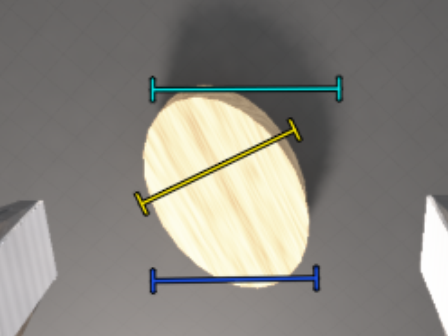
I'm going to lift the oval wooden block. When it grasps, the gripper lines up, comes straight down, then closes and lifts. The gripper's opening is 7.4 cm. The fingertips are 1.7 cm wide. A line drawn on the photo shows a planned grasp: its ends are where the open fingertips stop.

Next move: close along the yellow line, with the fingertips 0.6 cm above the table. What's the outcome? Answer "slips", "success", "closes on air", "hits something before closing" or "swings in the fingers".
success
